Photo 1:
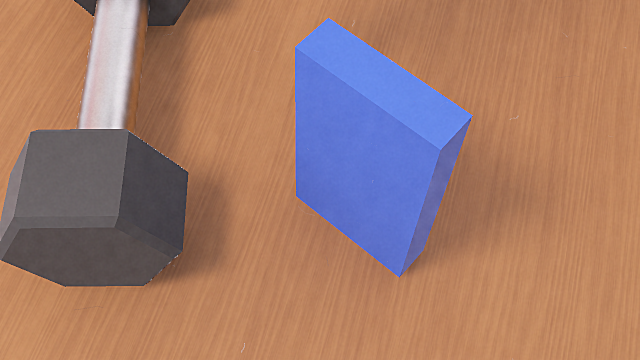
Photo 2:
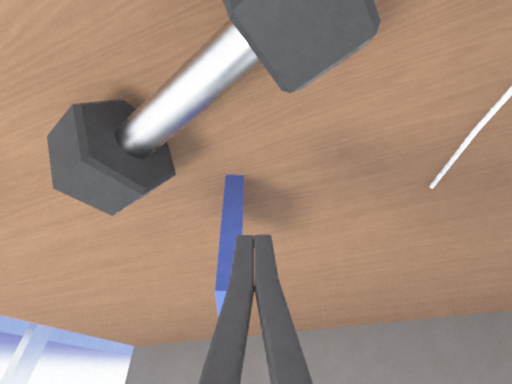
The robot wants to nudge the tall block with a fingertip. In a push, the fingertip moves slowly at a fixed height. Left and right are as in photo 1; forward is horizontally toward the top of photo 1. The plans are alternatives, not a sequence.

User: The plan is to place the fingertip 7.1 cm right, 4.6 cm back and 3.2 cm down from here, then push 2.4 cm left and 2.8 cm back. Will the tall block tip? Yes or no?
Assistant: Yes

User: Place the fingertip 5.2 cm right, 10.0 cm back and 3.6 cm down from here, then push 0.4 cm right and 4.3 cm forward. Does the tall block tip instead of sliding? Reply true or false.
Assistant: true
